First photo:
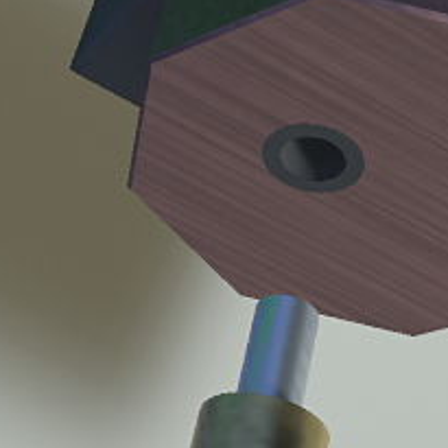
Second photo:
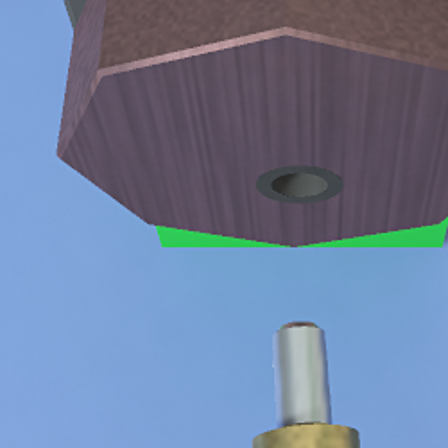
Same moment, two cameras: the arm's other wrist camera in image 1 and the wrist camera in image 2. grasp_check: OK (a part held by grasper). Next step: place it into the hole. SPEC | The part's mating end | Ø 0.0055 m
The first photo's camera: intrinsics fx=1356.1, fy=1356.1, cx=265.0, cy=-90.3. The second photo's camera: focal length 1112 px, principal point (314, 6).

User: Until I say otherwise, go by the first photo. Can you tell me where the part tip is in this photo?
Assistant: (289, 304)
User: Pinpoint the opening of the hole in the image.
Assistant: (313, 158)
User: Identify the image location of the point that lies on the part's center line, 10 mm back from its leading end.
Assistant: (266, 414)
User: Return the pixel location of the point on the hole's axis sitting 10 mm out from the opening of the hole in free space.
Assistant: (298, 245)
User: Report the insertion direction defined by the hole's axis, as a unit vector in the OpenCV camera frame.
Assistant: [0.16, -0.63, 0.76]
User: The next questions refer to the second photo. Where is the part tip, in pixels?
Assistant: (298, 327)
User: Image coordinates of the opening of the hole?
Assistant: (299, 185)
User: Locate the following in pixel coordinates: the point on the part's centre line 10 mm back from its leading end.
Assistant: (304, 427)
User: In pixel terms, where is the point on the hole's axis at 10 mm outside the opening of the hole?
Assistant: (298, 270)
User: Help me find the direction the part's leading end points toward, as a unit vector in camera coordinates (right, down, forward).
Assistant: [-0.07, -0.83, 0.56]
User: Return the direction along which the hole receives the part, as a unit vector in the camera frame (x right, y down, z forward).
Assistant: [0.00, -0.83, 0.56]
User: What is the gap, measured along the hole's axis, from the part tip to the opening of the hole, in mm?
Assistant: 16.1 mm
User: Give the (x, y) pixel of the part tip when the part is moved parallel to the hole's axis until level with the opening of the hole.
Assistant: (299, 184)
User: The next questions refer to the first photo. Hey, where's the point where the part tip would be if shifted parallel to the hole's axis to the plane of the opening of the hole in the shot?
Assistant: (313, 159)
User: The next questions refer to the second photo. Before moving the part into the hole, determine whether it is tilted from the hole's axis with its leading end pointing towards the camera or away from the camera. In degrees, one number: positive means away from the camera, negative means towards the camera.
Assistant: 0
